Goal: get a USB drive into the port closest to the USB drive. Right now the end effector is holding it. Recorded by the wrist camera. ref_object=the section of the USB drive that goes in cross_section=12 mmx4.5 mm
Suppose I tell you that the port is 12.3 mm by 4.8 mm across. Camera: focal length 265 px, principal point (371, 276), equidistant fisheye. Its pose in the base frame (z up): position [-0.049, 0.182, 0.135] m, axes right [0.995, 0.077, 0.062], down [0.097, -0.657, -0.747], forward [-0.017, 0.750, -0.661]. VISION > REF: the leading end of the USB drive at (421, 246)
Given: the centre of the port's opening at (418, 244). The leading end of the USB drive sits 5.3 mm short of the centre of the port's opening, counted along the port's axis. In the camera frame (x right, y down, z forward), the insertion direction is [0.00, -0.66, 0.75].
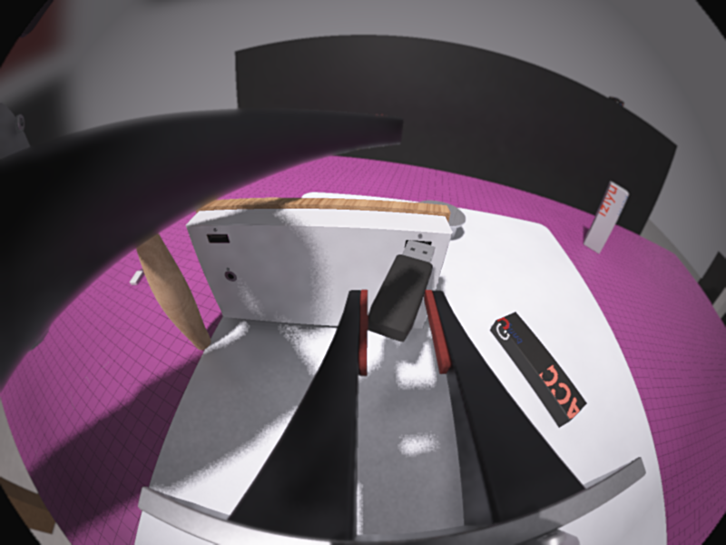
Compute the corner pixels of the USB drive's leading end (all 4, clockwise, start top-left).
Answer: (408, 239), (435, 246), (433, 254), (407, 247)
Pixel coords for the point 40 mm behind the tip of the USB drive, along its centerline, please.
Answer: (391, 318)
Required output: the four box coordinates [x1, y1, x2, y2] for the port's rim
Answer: [404, 239, 432, 250]
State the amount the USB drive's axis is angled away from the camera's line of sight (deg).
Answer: 40°
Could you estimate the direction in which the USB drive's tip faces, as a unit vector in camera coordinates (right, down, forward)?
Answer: [0.38, -0.67, 0.64]
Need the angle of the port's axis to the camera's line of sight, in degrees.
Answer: 36°
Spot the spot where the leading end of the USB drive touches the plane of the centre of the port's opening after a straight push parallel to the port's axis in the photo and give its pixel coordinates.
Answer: (419, 240)
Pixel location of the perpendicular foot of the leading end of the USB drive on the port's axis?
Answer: (419, 251)
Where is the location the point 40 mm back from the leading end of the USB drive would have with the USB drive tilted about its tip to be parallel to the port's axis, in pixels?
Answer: (438, 318)
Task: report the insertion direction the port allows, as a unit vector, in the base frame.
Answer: [-0.08, 1.00, 0.00]
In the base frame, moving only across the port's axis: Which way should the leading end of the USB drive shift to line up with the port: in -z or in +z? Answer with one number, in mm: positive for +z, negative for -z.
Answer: -2.7
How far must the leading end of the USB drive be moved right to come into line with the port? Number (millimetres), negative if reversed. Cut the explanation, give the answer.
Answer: -1.2
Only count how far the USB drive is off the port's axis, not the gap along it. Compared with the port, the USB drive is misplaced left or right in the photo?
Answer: Right
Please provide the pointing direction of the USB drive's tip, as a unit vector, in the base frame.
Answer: [0.30, 0.95, 0.11]
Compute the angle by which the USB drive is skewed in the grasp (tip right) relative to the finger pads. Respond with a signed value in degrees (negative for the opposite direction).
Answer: 23
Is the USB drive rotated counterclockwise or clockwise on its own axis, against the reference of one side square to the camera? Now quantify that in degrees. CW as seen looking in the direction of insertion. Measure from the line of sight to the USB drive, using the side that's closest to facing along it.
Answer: counterclockwise, 10°
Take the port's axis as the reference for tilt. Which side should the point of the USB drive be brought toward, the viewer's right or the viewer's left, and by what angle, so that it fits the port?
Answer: The viewer's left, 23°
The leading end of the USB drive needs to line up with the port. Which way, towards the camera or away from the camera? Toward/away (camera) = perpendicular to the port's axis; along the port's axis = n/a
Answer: away
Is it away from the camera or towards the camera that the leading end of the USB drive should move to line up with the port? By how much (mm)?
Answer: away, 2.4 mm
